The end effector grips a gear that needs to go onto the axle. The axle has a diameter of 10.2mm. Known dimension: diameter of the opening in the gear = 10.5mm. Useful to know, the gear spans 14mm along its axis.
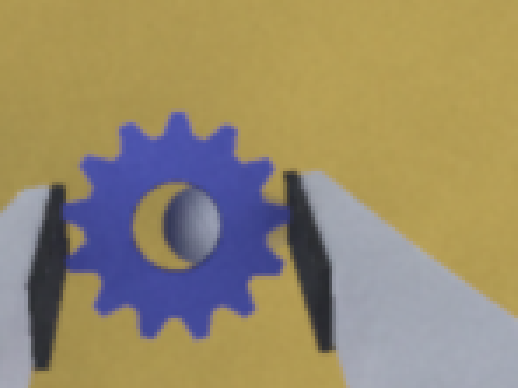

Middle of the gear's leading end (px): (176, 225)
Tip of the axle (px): (202, 224)
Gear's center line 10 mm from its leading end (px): (176, 226)
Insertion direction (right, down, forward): [0.10, 0.05, 0.99]
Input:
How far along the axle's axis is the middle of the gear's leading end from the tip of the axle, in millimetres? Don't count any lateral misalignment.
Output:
Can't tell exactly from nearly end-on: about 0 to 19 mm. A side view would help.
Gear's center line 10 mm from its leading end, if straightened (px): (161, 226)
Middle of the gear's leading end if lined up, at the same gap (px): (194, 224)
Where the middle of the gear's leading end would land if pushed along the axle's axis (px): (185, 225)
